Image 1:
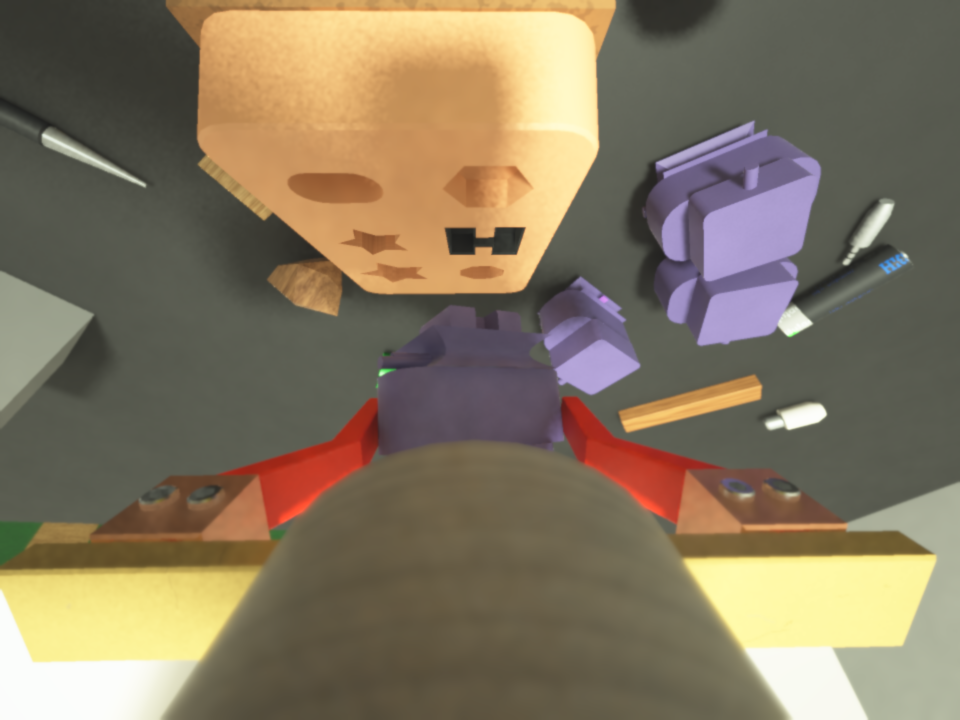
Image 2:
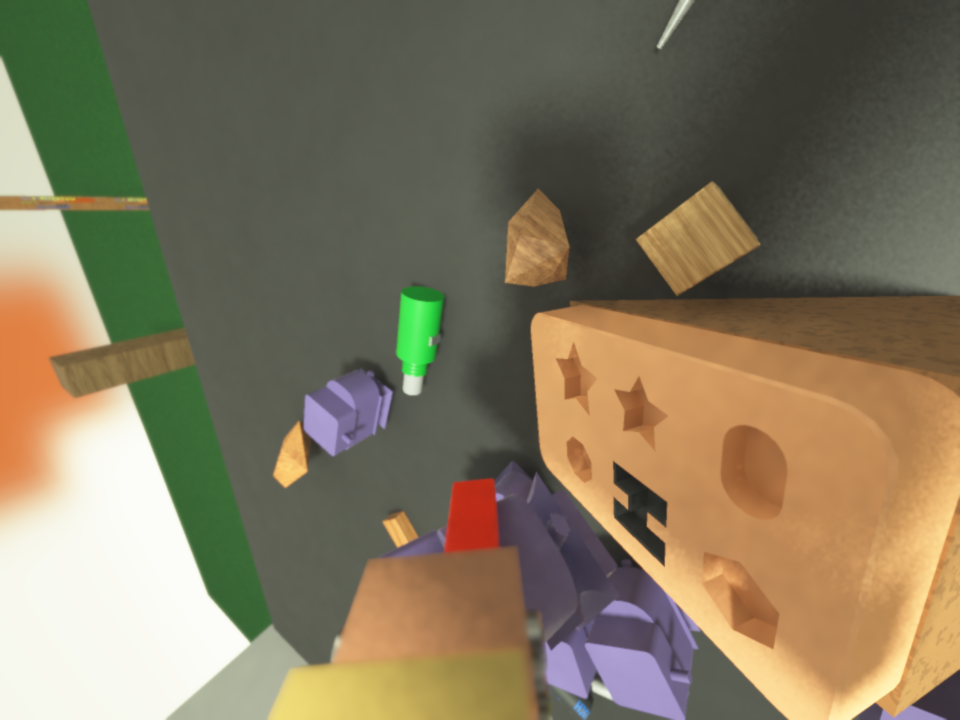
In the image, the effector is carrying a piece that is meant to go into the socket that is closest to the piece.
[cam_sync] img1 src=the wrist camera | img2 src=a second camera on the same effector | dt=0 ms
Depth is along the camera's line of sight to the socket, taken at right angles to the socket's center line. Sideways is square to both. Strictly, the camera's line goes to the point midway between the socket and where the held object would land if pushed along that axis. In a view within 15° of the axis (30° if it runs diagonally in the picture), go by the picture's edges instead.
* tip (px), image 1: (467, 319)
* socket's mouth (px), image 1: (484, 242)
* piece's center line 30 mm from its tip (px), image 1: (473, 410)
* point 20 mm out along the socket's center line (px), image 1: (484, 297)
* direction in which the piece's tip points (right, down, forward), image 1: [-0.07, -0.98, 0.18]
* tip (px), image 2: (579, 541)
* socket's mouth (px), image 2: (637, 510)
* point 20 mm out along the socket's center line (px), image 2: (589, 529)
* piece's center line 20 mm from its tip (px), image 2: (525, 572)
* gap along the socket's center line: 29.5 mm
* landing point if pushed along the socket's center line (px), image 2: (655, 511)
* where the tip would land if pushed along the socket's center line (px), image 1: (466, 233)
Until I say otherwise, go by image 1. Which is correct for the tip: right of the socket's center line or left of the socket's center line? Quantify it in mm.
left, 6.0 mm
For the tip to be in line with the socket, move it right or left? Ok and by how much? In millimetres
right, 6.0 mm
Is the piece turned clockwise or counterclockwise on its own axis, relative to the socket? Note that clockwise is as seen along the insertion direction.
clockwise
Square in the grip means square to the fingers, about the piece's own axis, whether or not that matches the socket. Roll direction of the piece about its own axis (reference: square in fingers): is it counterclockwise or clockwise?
clockwise
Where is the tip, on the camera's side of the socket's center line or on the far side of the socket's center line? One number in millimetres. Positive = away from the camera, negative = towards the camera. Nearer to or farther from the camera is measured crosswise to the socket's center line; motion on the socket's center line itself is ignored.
-8.6
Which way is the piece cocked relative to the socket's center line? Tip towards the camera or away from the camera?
away
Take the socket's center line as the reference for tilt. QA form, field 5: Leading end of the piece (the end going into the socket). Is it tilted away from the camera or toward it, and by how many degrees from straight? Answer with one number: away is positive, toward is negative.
7°
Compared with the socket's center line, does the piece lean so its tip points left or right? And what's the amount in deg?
left, 3°
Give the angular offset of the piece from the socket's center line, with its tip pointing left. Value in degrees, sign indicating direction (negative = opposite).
3
